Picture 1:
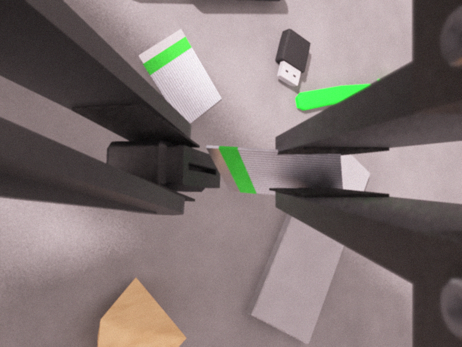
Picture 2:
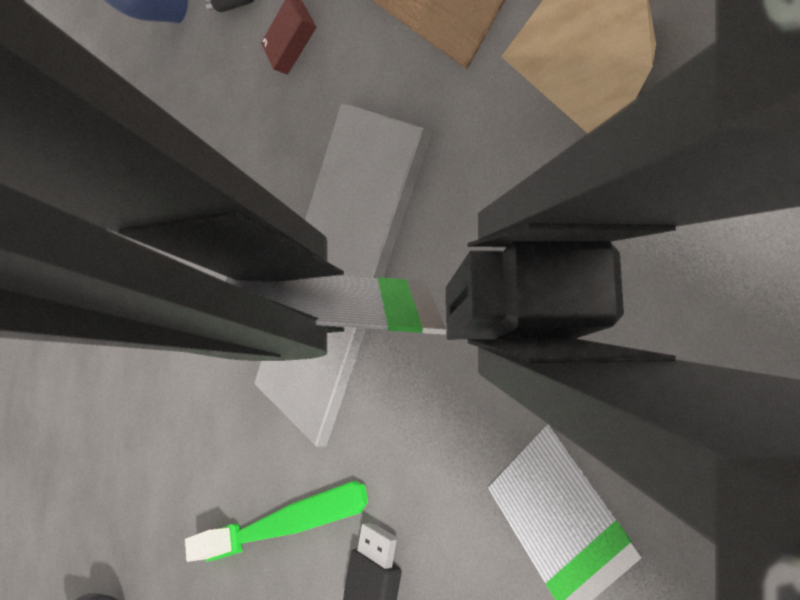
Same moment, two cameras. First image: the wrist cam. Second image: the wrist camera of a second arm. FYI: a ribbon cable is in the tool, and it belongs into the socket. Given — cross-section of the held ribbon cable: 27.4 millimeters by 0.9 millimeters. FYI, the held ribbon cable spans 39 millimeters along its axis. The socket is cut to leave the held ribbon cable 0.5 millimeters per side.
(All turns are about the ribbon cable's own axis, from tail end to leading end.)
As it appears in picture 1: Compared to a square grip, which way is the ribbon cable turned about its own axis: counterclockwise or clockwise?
clockwise
